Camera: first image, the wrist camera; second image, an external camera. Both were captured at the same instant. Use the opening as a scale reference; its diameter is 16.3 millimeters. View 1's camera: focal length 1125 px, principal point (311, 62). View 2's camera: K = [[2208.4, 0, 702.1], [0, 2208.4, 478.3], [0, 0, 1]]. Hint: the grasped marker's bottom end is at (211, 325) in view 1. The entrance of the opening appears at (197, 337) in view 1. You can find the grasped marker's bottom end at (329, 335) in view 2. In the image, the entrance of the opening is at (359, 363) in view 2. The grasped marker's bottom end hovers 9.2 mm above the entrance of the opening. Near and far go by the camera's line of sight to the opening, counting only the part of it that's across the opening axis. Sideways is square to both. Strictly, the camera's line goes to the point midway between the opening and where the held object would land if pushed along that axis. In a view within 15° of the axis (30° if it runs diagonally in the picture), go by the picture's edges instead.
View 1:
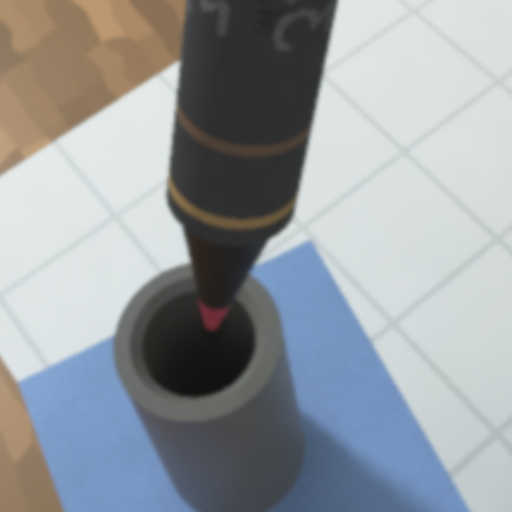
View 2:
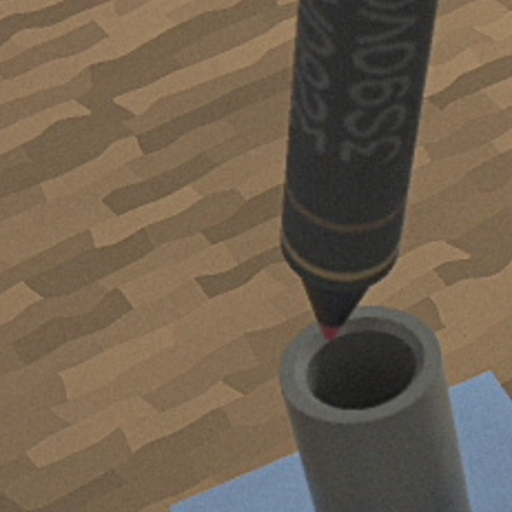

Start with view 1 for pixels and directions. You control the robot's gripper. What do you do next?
Tilt the grasped marker's upper end 16.8° left and 9.2° toward the camera, pivoting on its bottom. Move the grasped marker 2.3 mm left and 3.6 mm away from the camera. Then guide it straight in.
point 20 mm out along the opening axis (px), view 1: (174, 269)
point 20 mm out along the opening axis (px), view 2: (336, 262)
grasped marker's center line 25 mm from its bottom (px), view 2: (340, 235)
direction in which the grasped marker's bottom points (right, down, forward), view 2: [-0.21, 0.47, 0.86]
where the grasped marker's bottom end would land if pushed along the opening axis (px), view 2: (340, 380)
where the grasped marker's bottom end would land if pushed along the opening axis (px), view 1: (220, 354)

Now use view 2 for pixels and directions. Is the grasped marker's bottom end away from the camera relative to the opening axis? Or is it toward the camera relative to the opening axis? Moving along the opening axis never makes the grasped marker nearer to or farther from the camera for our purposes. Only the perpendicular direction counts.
toward

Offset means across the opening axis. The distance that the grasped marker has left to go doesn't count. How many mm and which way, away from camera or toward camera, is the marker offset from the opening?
2.7 mm toward the camera.
